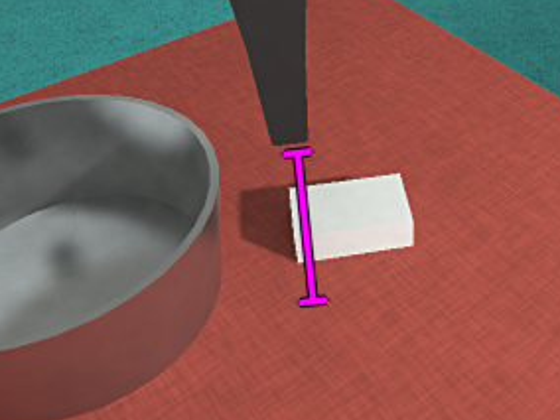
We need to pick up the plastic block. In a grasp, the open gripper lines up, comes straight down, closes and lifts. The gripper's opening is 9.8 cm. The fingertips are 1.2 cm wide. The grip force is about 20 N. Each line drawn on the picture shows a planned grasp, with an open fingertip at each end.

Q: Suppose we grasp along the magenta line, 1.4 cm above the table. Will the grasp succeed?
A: Yes
